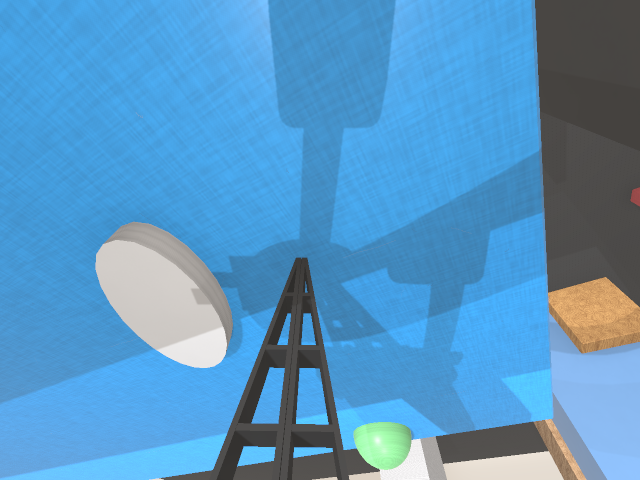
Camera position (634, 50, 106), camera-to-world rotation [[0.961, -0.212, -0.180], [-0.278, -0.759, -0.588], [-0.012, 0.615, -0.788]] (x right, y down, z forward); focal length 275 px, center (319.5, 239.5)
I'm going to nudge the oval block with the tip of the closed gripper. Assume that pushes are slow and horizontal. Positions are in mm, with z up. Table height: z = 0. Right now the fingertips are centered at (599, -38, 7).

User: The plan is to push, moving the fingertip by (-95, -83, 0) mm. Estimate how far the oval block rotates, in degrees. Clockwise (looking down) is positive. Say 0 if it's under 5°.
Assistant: 0

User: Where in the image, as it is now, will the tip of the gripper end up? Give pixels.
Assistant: (215, 370)
